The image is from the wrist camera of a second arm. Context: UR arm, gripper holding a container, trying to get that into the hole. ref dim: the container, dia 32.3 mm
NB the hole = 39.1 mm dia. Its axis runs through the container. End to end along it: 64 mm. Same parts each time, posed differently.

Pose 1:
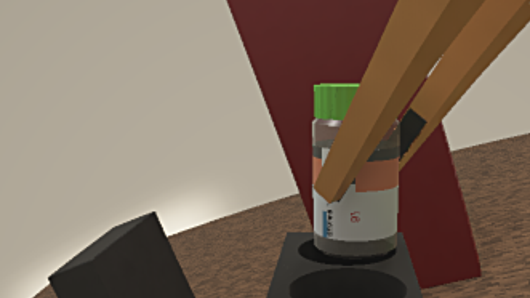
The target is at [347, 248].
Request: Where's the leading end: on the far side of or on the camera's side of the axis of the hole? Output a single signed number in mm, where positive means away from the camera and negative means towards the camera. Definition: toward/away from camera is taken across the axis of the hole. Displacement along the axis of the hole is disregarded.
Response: 0.5
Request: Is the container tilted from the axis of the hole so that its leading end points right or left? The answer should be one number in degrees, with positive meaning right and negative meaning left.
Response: 0
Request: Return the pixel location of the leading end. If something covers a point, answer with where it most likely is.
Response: [355, 247]
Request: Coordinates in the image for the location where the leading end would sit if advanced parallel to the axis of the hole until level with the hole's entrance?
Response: [355, 248]

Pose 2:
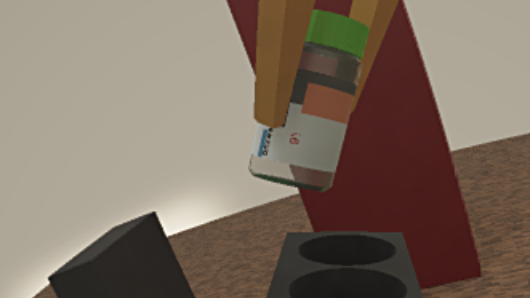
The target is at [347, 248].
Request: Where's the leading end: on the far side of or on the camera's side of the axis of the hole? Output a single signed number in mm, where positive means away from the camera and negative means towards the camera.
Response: -1.4
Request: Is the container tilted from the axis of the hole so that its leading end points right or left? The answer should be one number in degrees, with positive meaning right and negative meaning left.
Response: -14
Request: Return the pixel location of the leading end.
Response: [288, 182]
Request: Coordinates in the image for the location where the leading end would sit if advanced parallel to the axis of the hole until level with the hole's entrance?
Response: [290, 251]

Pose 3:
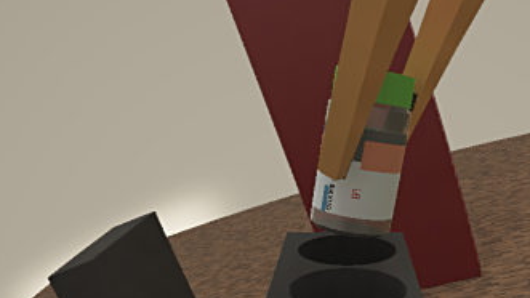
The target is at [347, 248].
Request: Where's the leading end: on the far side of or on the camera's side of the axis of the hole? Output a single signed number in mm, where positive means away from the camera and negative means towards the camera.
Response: 7.9
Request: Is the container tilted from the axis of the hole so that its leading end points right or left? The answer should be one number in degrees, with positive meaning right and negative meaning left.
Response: -9
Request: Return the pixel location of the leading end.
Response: [349, 228]
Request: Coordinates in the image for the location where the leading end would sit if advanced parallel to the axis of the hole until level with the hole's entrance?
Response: [349, 242]

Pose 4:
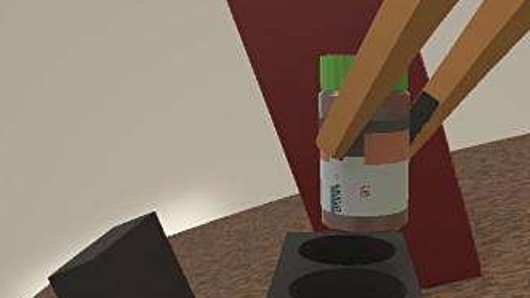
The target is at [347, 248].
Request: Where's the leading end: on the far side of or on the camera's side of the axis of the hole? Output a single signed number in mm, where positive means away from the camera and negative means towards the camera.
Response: -4.7
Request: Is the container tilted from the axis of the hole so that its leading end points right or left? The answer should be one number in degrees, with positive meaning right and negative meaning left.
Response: 1
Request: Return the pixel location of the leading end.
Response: [364, 224]
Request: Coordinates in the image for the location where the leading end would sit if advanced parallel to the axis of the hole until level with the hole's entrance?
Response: [364, 252]

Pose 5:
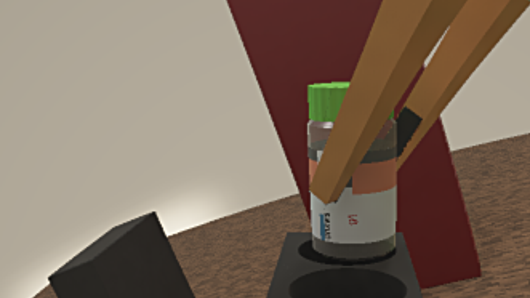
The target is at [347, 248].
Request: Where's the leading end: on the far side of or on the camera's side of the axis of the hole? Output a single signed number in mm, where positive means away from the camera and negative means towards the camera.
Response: -1.6
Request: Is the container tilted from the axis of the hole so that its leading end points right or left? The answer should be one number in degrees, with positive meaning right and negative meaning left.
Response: 1
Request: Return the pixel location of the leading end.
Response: [354, 248]
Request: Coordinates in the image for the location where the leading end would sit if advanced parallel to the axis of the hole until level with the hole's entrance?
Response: [354, 250]

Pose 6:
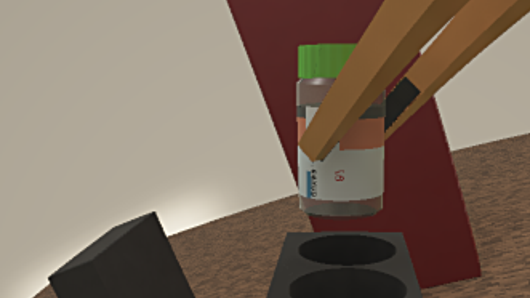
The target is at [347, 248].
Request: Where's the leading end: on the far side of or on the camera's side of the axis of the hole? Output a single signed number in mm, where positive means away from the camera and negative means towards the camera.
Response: 1.4
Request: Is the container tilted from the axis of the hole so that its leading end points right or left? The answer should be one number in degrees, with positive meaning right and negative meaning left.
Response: 0
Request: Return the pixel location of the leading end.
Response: [340, 210]
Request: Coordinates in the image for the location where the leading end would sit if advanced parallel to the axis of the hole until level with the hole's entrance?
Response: [341, 247]

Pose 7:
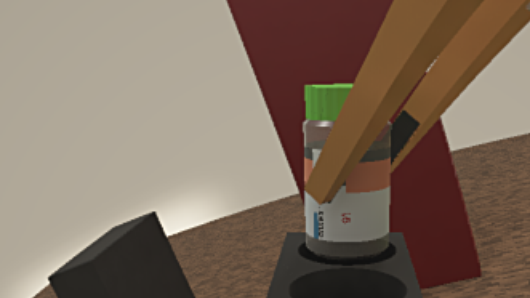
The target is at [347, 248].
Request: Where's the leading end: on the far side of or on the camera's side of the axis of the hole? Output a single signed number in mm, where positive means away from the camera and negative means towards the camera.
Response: 0.0
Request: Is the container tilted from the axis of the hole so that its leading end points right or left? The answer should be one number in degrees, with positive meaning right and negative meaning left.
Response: 0
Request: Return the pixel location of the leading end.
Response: [347, 248]
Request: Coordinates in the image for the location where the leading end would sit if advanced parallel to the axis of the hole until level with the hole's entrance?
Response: [347, 248]

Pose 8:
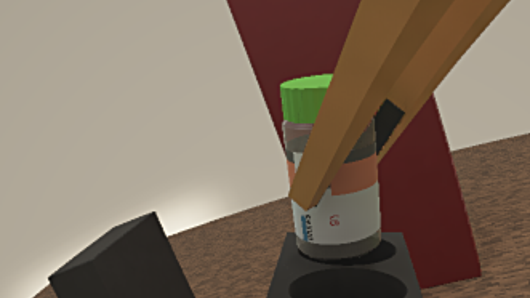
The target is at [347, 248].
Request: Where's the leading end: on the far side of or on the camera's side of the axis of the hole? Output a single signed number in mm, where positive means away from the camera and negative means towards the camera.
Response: -4.2
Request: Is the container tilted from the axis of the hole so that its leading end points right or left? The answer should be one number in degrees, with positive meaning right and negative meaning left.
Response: 4
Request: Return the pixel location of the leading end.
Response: [339, 244]
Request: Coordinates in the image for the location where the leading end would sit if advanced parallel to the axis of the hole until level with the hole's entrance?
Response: [339, 252]
